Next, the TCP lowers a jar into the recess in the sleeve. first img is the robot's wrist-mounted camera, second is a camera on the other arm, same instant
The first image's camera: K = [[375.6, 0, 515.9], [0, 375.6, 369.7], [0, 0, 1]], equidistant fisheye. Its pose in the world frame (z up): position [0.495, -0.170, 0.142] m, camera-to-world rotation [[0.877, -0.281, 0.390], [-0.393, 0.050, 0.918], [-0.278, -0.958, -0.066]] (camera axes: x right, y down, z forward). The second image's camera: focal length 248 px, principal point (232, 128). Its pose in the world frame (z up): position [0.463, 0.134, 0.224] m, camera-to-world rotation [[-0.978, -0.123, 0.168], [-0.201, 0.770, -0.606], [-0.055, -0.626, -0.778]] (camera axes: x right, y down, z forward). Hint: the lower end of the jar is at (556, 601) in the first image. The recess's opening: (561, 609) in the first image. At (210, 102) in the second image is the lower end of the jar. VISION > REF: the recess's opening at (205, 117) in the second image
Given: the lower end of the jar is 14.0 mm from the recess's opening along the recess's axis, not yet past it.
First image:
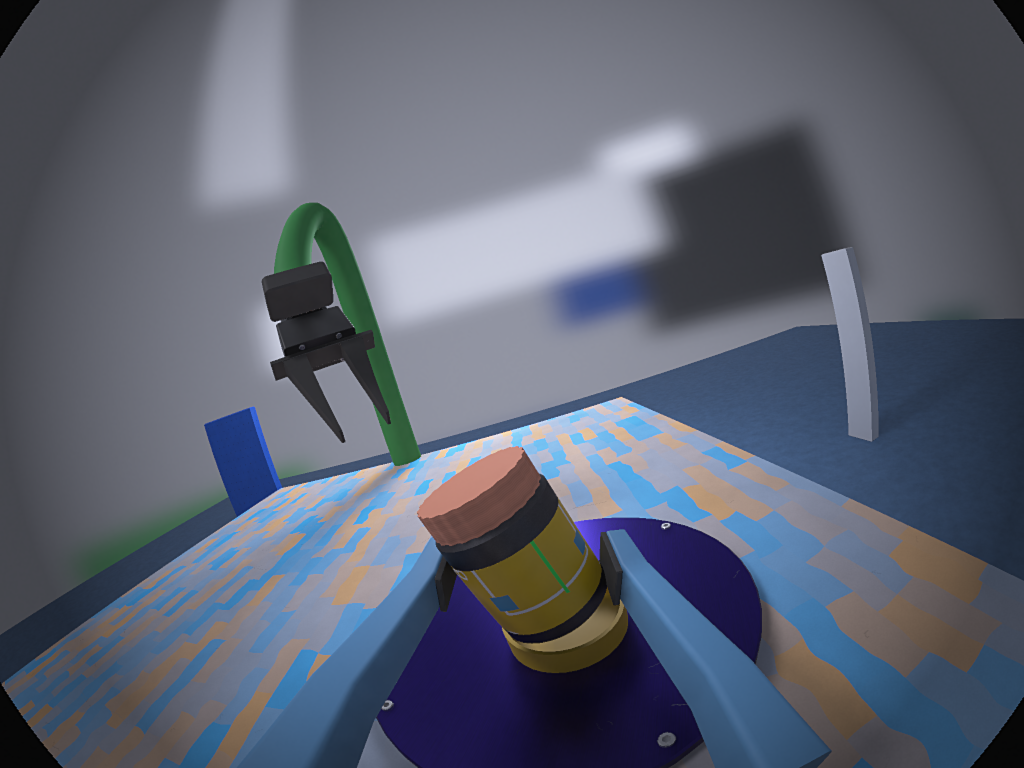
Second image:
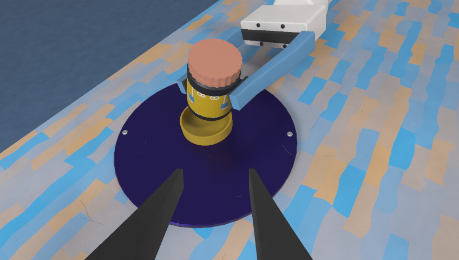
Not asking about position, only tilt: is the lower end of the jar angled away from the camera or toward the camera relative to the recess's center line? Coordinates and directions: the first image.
toward
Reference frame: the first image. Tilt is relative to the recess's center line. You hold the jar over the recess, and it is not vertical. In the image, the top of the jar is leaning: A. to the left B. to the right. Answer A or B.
A
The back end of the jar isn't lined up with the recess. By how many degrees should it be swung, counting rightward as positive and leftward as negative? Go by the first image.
+15°
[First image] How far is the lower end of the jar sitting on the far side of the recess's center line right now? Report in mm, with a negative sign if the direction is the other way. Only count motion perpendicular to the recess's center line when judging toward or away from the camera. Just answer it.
-10.2
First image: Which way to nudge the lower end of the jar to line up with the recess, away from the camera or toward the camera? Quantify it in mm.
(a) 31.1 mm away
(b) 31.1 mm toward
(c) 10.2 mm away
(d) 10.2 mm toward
c
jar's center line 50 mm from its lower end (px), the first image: (492, 515)
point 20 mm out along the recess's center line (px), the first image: (551, 578)
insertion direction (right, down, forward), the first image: [0.28, 0.96, 0.07]
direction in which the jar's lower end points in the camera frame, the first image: [0.51, 0.86, 0.06]
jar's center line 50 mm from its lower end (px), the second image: (214, 70)
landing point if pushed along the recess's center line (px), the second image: (211, 111)
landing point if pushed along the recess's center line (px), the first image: (564, 623)
